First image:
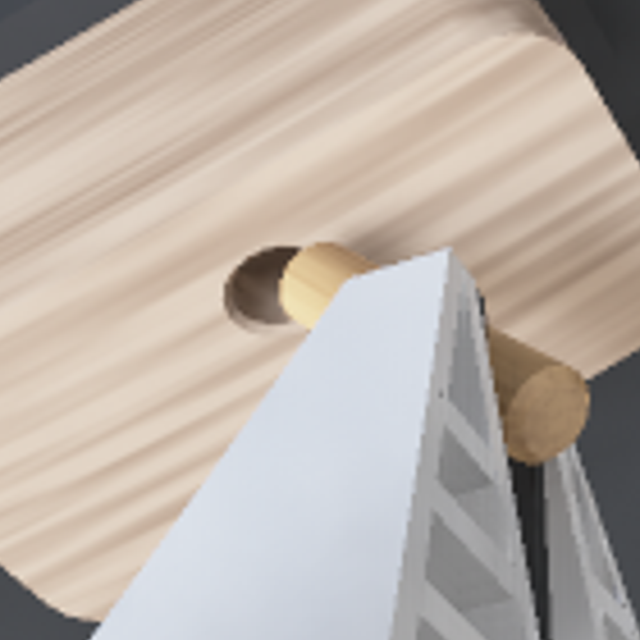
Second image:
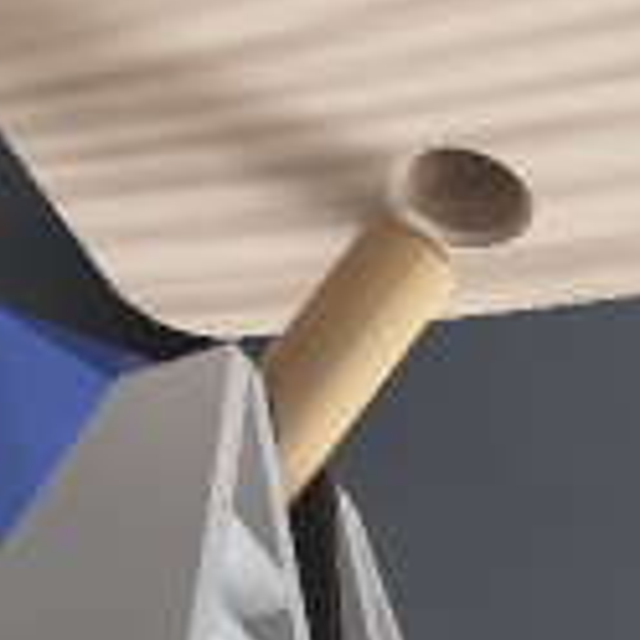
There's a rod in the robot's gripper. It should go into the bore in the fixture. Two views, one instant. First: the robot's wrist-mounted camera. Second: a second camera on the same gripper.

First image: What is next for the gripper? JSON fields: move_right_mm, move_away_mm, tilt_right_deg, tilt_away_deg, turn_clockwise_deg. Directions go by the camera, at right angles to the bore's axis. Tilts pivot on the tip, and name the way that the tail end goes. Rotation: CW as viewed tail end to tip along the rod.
{"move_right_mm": -2.7, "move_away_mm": 2.3, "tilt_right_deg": -23, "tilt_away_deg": 10, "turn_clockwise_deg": 0}
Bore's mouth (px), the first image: (282, 291)
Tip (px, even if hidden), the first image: (313, 280)
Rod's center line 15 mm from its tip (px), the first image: (422, 344)
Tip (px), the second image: (415, 245)
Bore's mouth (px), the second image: (459, 199)
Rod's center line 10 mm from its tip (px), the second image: (328, 362)
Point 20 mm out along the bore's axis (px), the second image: (391, 447)
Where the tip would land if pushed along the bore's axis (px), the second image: (423, 219)
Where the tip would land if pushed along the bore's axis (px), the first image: (307, 262)
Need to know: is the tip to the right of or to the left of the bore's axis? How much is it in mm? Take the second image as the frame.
Left, 2.0 mm
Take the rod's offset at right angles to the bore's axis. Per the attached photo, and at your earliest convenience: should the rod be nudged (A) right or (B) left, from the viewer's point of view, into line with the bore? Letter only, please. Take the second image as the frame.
A
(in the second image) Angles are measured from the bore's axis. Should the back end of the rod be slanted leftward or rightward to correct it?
It should be slanted rightward.
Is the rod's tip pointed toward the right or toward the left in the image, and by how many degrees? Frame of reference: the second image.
Toward the right, 19°
